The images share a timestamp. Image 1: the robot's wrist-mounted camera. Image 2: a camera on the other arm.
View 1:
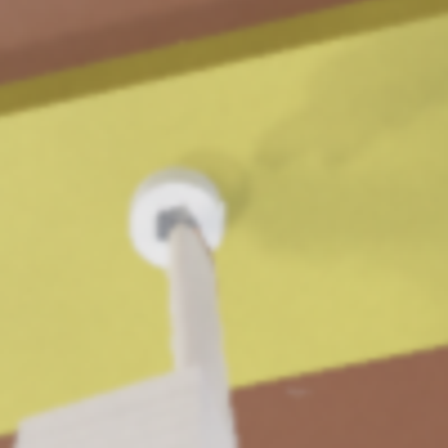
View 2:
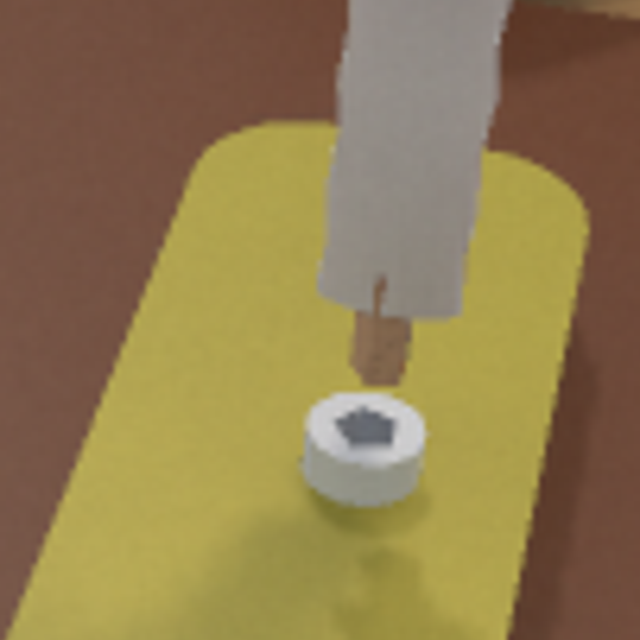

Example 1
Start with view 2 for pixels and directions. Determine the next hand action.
Tilt the gripped part's back end 2° farther from the camera, pivoting on its tip. Shift the gripped part 1 mm farther from the camera. Then guide it straight in.
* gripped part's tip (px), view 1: (189, 247)
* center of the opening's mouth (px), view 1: (176, 226)
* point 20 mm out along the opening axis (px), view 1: (173, 328)
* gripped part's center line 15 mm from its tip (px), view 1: (196, 327)
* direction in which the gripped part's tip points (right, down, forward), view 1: [-0.04, -0.57, 0.82]
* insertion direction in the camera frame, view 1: [0.01, -0.56, 0.83]
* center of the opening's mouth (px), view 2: (366, 427)
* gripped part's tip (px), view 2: (379, 370)
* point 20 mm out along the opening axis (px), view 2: (406, 178)
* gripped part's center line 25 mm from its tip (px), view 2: (422, 43)
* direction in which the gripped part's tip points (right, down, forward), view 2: [0.02, 0.68, 0.73]
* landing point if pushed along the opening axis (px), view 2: (368, 439)
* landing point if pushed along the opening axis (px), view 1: (189, 220)
